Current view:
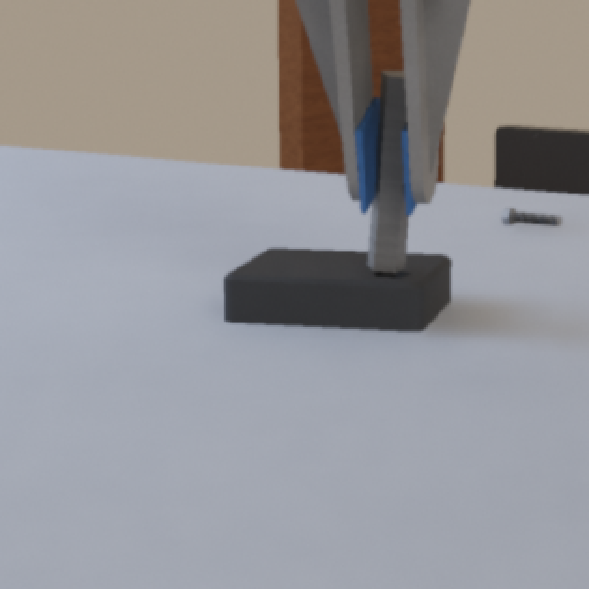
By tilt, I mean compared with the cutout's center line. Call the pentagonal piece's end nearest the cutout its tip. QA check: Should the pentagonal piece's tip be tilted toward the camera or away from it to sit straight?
The tip should be tilted 5.0° toward the camera.
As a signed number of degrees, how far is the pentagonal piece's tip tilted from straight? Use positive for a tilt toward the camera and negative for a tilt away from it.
-5.0°
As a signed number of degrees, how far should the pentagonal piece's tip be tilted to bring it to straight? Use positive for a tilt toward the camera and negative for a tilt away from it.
+5.0°
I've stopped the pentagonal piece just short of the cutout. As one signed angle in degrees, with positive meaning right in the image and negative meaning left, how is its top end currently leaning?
4.1°
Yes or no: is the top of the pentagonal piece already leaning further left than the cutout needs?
no
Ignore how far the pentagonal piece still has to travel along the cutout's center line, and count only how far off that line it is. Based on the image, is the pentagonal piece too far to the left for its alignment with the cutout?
Yes
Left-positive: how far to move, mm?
-1.5 mm
